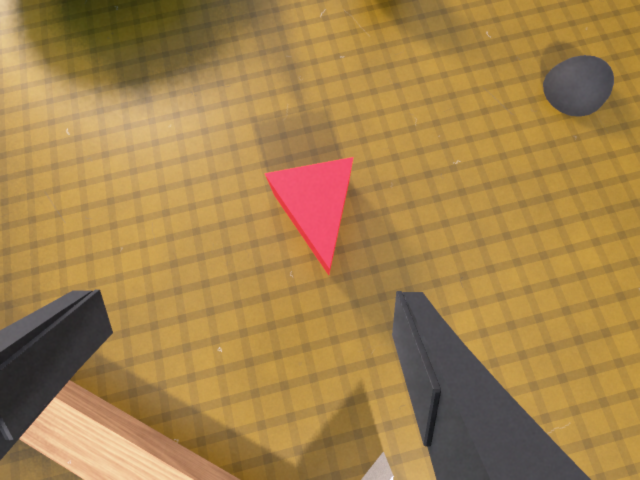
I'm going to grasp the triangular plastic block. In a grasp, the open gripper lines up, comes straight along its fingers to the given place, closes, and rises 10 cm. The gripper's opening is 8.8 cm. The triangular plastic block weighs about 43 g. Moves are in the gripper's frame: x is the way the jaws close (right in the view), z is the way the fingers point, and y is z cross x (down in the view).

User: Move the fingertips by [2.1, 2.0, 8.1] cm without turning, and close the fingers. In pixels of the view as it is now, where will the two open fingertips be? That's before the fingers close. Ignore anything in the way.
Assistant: [243, 257] and [400, 257]

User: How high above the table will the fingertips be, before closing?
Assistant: 1.8 cm

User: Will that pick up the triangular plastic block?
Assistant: Yes.

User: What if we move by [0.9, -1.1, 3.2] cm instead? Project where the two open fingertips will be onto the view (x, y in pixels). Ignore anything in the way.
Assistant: [174, 238] and [404, 239]

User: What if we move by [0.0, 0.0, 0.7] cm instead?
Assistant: [121, 298] and [389, 300]

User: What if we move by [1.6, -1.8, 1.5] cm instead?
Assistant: [169, 239] and [438, 240]

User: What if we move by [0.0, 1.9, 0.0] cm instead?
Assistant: [122, 360] and [389, 362]

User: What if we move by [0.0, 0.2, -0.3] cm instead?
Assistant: [103, 321] and [395, 323]

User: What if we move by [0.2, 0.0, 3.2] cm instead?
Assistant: [162, 264] and [382, 265]

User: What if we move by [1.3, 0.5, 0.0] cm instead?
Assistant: [151, 324] and [433, 327]

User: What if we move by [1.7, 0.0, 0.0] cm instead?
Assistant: [162, 311] and [450, 313]
